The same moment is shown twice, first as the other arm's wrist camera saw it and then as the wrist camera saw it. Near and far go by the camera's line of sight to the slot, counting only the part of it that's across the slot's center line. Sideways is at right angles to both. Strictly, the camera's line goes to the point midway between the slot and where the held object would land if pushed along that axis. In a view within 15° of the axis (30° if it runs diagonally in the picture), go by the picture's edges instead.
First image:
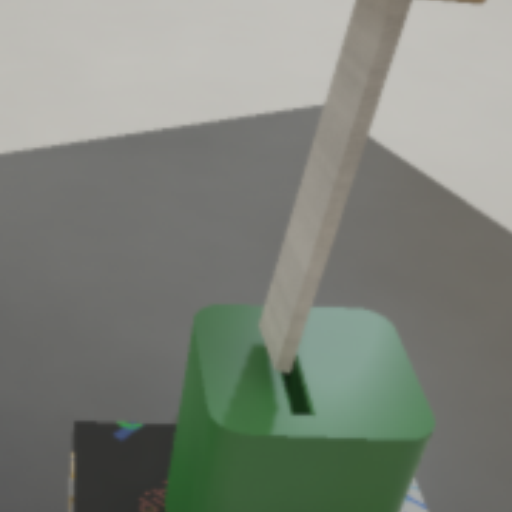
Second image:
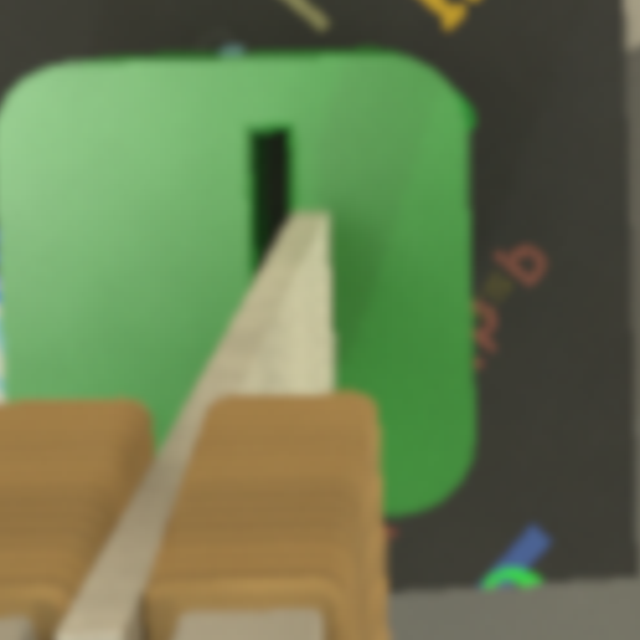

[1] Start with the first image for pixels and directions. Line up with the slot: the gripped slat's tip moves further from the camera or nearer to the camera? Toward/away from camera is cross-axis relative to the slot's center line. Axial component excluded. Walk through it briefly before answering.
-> Tip at (273, 348), slot at (294, 383)
Gap along the axis ≈ 3.2 mm
Pushed straight in, it lands at (270, 361)
Its miss has a component of 16.8 px further from the camera
Scale that way ≈ 2.88 px/mm
Offset = 16.8 / 2.88 = 5.8 mm
Answer: Nearer
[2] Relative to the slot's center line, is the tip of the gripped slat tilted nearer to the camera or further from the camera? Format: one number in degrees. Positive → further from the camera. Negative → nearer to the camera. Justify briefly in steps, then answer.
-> If it were straight, the gripped slat would be seen about 55° from end-on
It's seen about 63° from end-on
Its back end leans 63 - 55 = 8° further from the camera, so its tip points nearer to the camera
Answer: -8
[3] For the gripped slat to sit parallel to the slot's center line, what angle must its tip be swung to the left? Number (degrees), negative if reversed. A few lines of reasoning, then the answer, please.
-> Tip at (273, 348)
50 mm back along its center line: (349, 105)
If it were straight, that would be at (328, 114)
The difference has a component of 18.2 px to the right
At about 5.97 px/mm, that's 18.2 / 5.97 = 3.0 mm
Its back end leans asin(3.0 / 50) = 3° that way, so its tip points to the left
Answer: -3
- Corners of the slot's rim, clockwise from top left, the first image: (277, 354), (295, 354), (312, 414), (293, 413)
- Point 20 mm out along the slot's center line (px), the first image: (315, 300)
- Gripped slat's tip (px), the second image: (314, 309)
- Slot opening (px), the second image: (273, 230)
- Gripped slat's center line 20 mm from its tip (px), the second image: (289, 369)
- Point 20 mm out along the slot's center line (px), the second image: (266, 253)
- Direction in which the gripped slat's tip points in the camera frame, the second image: [-0.04, -0.17, 0.98]
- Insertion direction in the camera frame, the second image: [-0.14, -0.06, 0.99]
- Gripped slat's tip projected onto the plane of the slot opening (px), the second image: (314, 304)
